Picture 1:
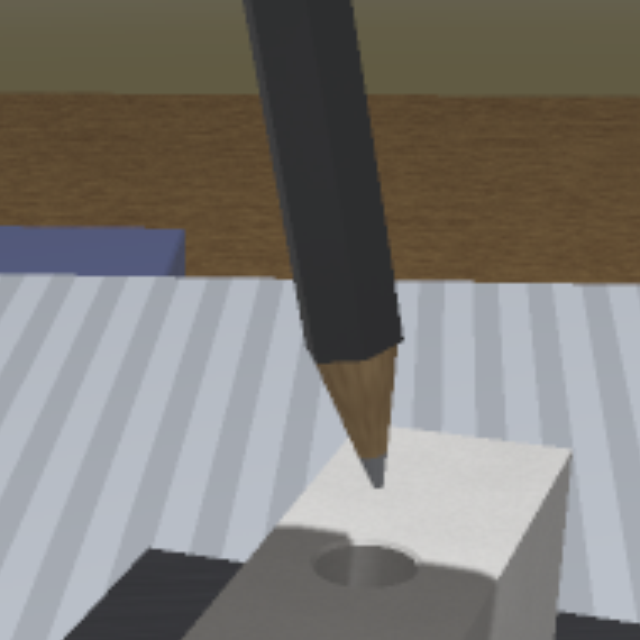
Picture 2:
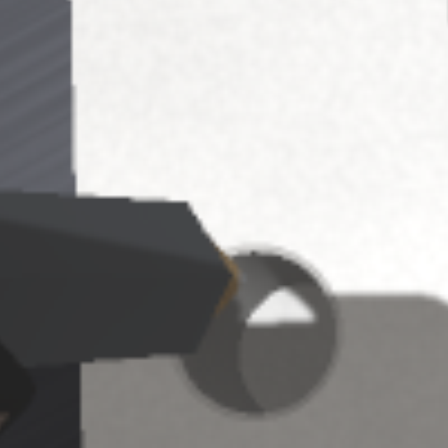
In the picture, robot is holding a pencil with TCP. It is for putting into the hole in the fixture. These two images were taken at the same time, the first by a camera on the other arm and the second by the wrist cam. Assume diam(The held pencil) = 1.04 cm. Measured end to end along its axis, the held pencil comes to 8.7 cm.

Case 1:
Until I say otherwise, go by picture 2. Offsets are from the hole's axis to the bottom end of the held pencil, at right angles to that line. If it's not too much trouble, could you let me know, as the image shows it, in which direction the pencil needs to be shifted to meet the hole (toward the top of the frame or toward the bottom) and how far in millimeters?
Toward the bottom of the frame, 2.9 mm
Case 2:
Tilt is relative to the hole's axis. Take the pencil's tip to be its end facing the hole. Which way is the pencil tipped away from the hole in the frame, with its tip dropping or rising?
rising
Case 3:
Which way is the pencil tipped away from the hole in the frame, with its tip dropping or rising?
rising
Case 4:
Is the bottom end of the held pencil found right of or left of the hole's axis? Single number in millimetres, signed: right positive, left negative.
0.1
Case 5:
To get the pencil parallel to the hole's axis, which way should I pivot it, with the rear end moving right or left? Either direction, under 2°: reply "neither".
right
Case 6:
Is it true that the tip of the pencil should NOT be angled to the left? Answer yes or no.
no
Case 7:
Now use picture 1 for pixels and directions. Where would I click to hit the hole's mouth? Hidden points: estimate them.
(365, 562)
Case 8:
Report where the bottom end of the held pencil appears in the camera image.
(378, 486)
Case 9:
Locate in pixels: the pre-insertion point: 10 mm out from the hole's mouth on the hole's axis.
(369, 474)
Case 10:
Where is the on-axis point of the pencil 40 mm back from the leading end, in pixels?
(313, 101)
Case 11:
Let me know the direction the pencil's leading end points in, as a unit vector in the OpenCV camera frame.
[0.21, 0.82, 0.53]
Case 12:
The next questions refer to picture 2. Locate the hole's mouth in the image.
(254, 332)
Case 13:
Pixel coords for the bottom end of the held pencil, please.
(237, 279)
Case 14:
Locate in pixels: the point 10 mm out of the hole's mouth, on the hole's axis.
(229, 321)
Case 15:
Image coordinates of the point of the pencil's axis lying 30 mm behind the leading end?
(59, 280)
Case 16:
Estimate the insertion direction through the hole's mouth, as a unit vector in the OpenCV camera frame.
[0.22, 0.12, 0.97]
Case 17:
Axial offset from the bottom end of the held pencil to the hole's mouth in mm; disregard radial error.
7.4 mm
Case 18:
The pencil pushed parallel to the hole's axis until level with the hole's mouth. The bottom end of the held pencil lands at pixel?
(255, 288)
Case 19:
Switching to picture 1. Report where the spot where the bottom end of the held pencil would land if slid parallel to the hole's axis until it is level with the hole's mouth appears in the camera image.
(375, 551)
